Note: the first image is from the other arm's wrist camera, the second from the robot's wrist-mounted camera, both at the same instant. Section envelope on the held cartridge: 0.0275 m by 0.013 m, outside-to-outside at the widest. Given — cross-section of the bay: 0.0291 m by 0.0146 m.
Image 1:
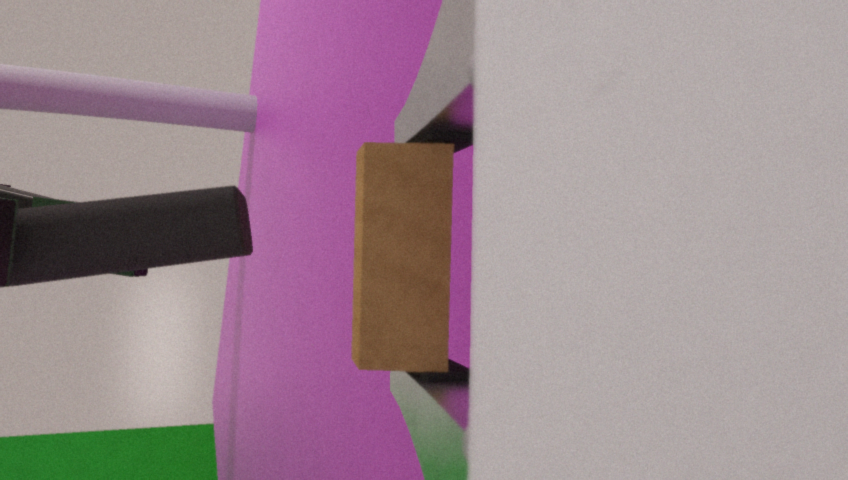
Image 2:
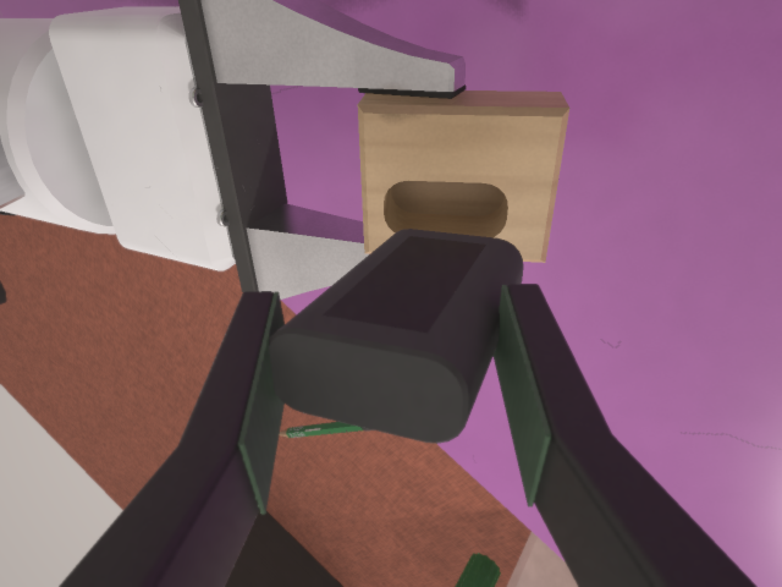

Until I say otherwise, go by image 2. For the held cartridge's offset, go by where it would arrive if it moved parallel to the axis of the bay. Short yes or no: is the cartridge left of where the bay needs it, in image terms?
No

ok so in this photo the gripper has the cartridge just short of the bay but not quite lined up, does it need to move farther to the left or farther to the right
farther to the left

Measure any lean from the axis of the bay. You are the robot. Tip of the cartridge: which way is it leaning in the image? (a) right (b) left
a

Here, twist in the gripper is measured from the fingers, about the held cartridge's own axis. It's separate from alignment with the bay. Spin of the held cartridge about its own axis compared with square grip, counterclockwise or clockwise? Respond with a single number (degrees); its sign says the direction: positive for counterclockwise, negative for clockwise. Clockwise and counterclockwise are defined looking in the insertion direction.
-2

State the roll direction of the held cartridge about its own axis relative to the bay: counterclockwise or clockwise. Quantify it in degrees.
Counterclockwise, 1°

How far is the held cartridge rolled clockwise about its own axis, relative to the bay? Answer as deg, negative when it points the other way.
-1

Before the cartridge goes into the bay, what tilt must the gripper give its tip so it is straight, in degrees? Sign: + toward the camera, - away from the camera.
+8°
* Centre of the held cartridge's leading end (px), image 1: (245, 222)
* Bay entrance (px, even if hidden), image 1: (366, 225)
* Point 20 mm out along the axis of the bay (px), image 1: (264, 223)
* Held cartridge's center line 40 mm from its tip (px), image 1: (26, 248)
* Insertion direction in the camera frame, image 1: [1.00, 0.03, -0.02]
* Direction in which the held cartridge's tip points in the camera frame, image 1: [0.97, -0.13, 0.20]
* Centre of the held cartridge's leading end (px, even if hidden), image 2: (452, 264)
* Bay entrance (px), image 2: (444, 211)
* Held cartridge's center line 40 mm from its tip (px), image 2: (377, 362)
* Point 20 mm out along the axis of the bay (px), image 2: (439, 251)
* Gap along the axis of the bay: 24.6 mm
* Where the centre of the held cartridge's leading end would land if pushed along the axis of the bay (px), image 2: (456, 212)
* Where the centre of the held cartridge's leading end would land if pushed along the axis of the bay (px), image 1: (368, 225)

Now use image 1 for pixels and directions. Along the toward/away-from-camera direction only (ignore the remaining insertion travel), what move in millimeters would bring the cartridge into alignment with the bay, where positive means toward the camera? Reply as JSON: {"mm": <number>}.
{"mm": 2.8}

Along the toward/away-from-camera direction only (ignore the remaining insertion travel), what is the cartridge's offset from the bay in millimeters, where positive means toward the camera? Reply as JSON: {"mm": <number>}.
{"mm": -2.8}
